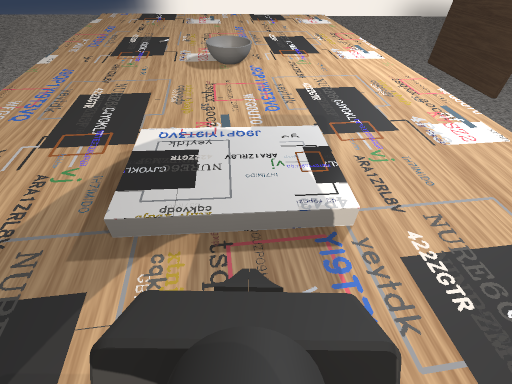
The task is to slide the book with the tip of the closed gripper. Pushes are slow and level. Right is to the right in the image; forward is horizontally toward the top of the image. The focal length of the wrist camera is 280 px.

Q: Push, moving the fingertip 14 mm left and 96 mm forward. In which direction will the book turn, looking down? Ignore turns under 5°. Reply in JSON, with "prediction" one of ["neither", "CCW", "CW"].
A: {"prediction": "neither"}
